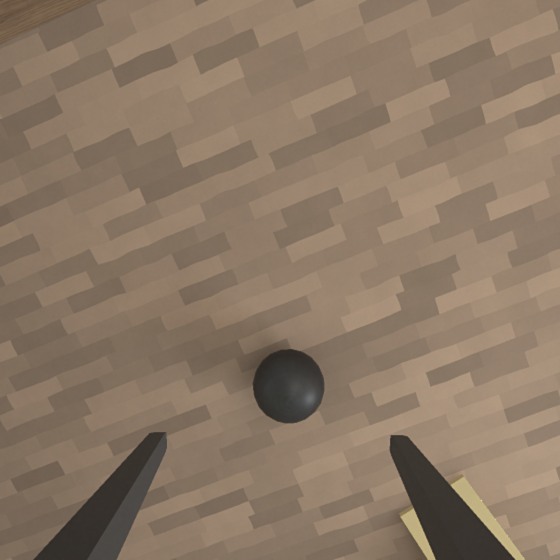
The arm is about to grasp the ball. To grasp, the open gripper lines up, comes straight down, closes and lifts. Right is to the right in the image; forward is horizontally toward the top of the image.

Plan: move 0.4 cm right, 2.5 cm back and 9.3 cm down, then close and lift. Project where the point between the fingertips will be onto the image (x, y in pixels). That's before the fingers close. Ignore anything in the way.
[286, 389]

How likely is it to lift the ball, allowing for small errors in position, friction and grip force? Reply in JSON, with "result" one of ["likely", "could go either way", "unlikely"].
{"result": "likely"}
